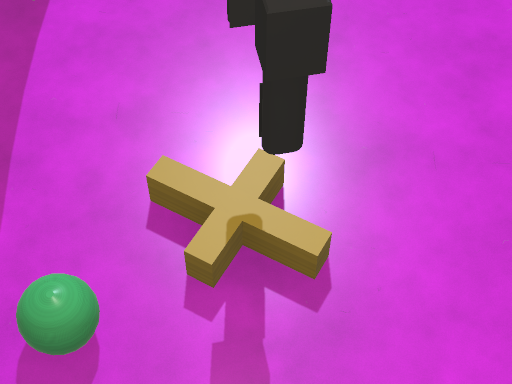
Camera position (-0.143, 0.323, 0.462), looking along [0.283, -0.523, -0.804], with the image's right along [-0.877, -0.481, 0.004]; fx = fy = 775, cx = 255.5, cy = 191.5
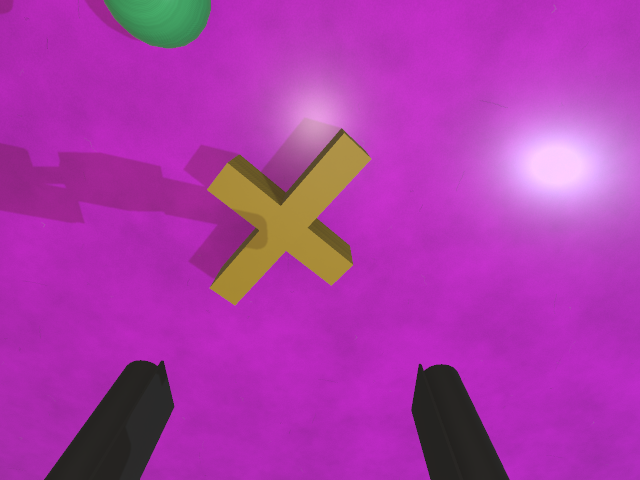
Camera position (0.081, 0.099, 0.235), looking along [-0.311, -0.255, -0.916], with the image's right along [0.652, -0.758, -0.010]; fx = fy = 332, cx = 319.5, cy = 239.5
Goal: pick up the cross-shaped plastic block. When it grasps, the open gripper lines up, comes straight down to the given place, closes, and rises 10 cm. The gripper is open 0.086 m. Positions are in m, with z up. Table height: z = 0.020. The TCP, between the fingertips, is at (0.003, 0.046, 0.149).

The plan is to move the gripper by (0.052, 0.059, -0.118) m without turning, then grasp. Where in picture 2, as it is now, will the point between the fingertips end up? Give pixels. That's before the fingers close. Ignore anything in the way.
(285, 123)

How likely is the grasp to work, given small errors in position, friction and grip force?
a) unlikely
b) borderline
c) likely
a
